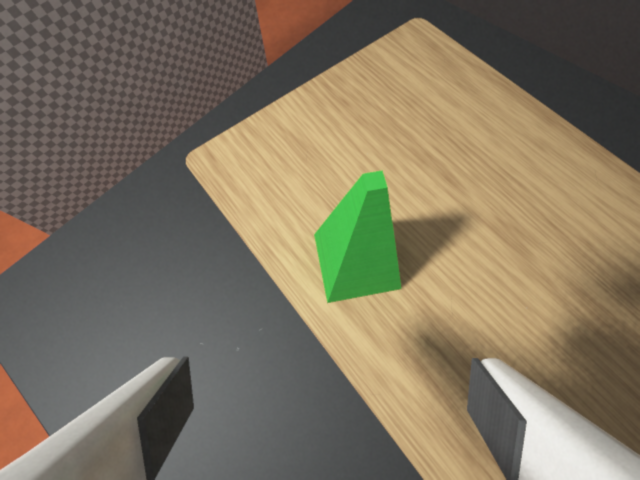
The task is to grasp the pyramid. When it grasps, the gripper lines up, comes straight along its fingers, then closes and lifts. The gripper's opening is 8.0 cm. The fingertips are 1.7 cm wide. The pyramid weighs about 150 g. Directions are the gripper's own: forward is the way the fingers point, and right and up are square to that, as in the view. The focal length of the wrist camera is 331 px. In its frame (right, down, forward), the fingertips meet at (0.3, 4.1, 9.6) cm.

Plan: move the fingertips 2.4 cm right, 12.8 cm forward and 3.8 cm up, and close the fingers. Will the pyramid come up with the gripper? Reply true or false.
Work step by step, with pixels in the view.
Open fingertips: (302, 202) and (428, 201)
Their height above the table: 6.8 cm
Way in: clear.
The fingers overlap it by 5.1 cm from their tips.
Width at the pads: 3.2 cm
Once gripped, the pads press on it about 15° from head-on.
Weight: about 150 g
Center of mass: (359, 244)
The pads can hold that.
Answer: true

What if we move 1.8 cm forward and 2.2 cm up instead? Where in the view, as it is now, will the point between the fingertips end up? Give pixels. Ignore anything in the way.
(328, 287)

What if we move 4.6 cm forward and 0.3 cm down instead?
(328, 319)
